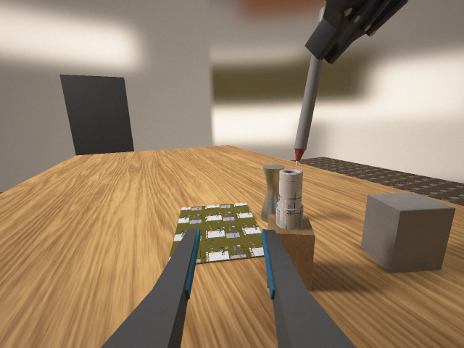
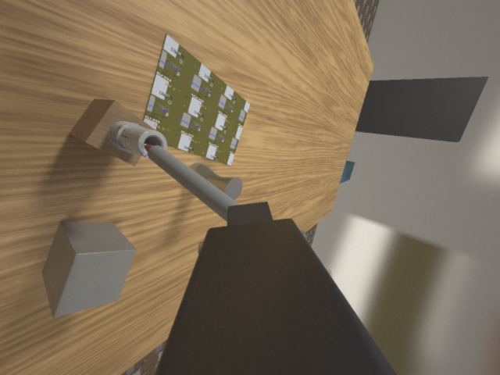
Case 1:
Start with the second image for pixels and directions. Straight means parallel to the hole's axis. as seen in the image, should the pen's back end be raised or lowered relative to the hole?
it should be raised.

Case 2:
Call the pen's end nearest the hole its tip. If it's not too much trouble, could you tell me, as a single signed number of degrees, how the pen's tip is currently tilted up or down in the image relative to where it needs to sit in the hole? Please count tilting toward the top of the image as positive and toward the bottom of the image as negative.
+11.9°

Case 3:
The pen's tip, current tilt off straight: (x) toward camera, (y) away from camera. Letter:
x

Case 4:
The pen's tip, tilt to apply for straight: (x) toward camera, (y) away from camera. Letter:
y

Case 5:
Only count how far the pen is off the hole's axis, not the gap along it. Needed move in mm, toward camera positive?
-9.2 mm

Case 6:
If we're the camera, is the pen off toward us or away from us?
toward us

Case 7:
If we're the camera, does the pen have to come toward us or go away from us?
away from us
